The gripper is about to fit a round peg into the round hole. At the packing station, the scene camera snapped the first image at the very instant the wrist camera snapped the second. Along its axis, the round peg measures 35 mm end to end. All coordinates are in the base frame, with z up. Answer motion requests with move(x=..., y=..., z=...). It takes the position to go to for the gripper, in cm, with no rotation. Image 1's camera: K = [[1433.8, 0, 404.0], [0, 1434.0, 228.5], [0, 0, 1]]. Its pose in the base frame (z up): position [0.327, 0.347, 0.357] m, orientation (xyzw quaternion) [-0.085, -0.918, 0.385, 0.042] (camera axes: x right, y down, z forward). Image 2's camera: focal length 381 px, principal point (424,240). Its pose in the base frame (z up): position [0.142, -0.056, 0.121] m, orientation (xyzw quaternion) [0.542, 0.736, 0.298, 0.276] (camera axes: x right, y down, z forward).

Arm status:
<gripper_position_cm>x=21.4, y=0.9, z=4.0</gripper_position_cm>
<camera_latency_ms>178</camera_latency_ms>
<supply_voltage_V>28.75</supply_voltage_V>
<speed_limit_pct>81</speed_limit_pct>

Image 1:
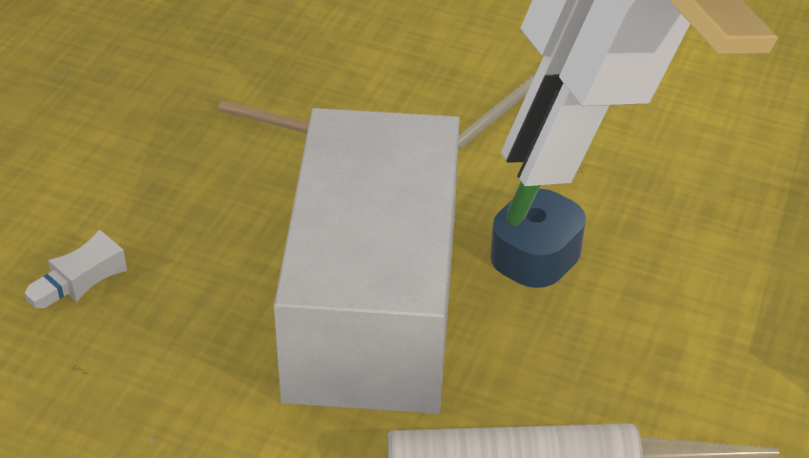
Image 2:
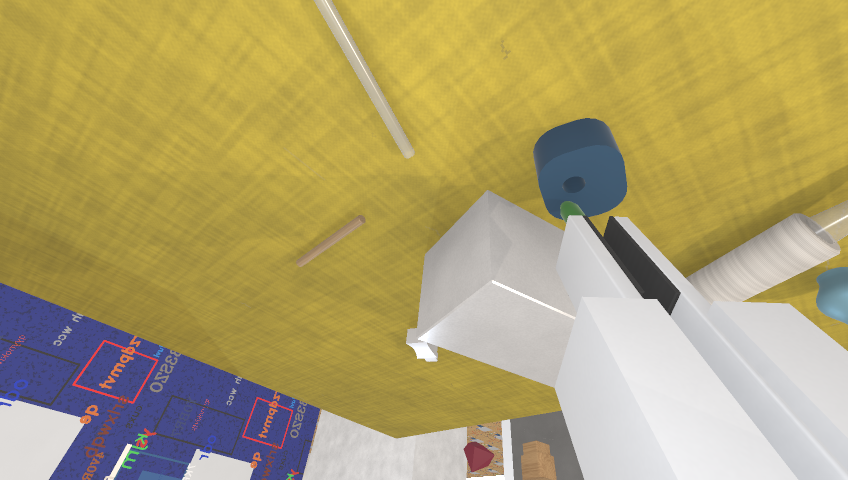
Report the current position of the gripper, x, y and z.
x=21.4, y=0.9, z=4.0

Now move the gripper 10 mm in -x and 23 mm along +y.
move(x=20.4, y=3.2, z=4.0)
